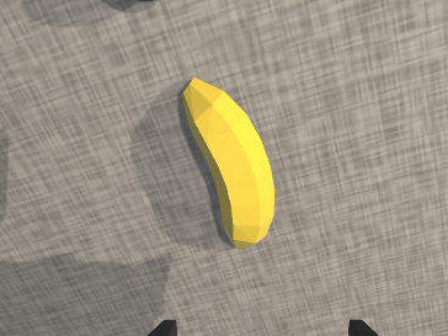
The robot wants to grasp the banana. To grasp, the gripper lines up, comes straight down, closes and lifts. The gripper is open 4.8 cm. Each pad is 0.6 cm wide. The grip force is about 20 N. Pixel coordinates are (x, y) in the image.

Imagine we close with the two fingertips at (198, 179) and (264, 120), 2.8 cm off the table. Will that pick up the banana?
No
